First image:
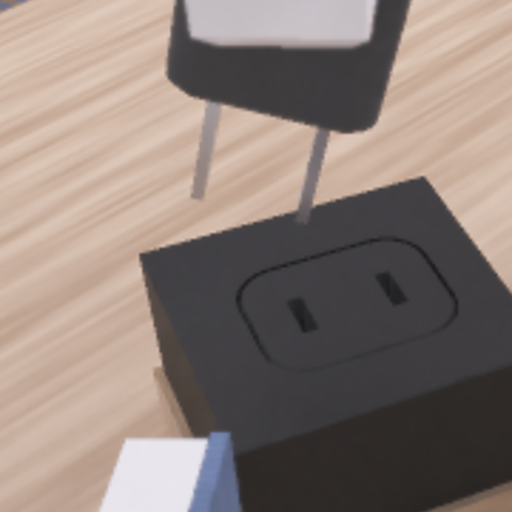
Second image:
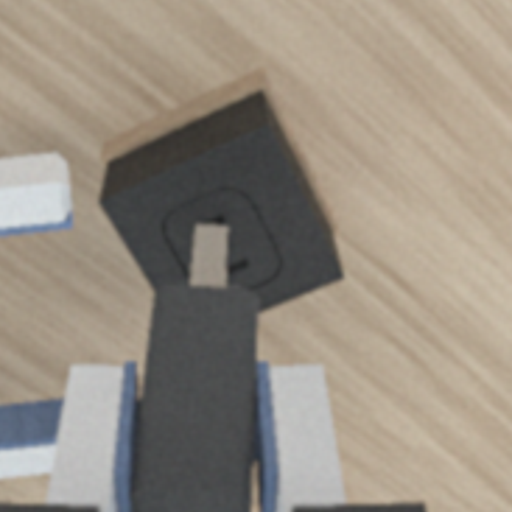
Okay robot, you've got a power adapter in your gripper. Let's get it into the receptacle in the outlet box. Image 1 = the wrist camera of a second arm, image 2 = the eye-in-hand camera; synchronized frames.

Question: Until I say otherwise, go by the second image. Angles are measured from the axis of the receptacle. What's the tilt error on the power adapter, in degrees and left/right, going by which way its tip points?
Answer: 4.1° right
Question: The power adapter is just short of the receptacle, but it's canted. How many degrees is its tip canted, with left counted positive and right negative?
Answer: -4.1°
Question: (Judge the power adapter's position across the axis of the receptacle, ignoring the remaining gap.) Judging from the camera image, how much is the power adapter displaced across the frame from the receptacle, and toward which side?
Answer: 2 mm toward the left
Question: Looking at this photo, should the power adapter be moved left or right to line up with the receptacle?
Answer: It should be moved right.
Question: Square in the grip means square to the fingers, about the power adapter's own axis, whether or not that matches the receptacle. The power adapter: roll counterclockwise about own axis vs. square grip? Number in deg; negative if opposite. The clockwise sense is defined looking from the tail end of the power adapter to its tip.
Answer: 0.5
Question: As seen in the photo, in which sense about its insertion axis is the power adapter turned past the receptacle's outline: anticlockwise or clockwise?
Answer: clockwise
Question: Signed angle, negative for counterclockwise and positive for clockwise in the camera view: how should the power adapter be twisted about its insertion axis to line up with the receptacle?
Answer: -26.7°
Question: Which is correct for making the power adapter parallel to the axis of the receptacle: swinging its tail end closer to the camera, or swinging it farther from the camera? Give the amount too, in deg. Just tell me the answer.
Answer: closer, 15.5°
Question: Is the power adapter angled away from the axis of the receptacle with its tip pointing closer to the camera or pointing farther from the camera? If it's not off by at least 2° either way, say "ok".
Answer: closer
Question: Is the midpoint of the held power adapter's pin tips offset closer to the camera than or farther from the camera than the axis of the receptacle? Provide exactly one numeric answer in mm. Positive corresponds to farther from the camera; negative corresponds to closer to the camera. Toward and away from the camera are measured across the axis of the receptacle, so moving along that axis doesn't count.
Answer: -10
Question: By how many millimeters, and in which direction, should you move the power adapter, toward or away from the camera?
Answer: 10 mm away from the camera
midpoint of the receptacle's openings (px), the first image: [347, 301]
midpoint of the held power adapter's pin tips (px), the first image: [252, 196]
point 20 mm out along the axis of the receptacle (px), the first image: [336, 179]
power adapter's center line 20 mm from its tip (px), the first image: [279, 66]
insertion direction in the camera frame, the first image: [-0.01, 0.72, 0.69]
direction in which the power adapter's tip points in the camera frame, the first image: [-0.28, 0.64, 0.71]
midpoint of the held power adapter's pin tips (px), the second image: [211, 249]
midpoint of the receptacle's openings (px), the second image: [222, 246]
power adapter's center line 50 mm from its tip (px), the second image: [196, 460]
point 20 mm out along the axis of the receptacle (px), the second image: [224, 293]
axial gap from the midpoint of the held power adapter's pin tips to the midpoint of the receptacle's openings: 19 mm
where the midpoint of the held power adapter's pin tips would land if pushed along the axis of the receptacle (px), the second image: [211, 206]
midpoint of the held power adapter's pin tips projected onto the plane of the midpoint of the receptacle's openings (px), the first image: [268, 313]
